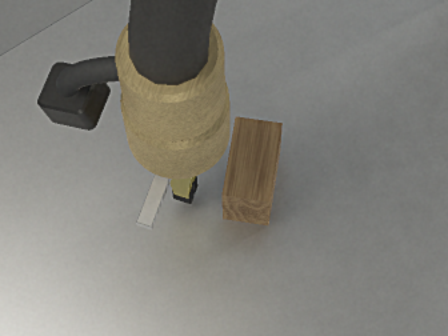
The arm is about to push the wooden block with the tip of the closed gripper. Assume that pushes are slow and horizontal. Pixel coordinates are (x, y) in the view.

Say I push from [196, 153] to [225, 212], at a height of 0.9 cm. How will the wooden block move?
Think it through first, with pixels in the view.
In the view, it goes mostly down.
The center of mass is at [252, 171]. Projected to the push's height, it's at [252, 179].
The push's line passes left of the center of mass.
Pushing down, left of the center of mass, turns it counterclockwise.
Answer: It slides, and turns counterclockwise by about 15° (seen from above).
